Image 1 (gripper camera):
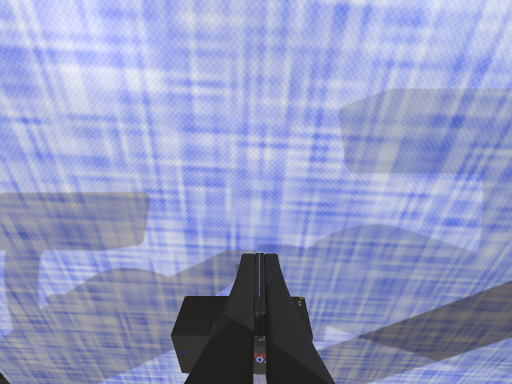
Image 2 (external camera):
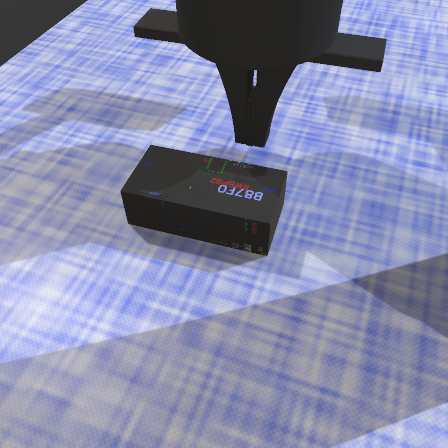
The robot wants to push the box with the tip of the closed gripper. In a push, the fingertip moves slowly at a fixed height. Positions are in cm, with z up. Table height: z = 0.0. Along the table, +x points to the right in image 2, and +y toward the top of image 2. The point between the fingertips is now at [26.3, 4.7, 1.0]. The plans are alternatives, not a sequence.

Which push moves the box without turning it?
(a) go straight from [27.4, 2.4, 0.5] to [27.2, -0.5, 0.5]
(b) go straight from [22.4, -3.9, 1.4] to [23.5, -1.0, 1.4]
(b)

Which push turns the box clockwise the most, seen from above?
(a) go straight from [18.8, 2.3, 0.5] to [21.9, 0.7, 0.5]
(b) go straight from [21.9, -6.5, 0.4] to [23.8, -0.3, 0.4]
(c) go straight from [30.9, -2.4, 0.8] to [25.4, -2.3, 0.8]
(c)

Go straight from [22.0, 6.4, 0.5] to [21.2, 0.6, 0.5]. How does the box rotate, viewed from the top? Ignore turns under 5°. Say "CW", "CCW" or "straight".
CCW

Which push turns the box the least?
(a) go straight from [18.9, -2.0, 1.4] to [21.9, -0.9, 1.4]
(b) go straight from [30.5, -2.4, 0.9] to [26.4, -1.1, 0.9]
(b)

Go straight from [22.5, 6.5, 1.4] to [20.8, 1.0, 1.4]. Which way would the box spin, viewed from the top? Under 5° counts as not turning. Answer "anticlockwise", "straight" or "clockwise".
anticlockwise

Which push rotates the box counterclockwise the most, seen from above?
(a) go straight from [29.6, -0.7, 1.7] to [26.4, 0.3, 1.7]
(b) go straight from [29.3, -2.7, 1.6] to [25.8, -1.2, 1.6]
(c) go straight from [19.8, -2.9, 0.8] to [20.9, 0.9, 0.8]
(a)

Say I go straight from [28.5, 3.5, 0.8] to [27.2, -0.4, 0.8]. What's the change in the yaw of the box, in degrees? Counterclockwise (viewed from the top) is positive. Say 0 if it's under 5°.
-18
